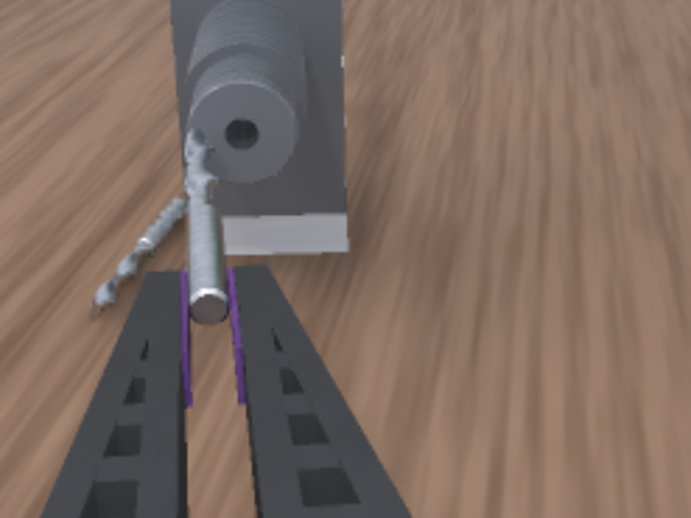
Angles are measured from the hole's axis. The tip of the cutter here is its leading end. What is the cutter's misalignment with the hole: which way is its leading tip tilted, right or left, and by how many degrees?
Left, 5 degrees
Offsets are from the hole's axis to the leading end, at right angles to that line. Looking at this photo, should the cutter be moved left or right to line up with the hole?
It should be moved right.
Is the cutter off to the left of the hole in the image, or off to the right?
It's off to the left.
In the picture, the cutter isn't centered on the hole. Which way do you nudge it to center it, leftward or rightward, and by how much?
Rightward, 7 mm
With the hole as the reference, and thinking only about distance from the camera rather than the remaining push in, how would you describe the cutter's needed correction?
Closer to the camera
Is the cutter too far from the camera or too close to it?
Too far from the camera, by 2 mm.
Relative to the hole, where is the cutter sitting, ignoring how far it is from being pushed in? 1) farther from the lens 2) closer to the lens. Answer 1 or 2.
1
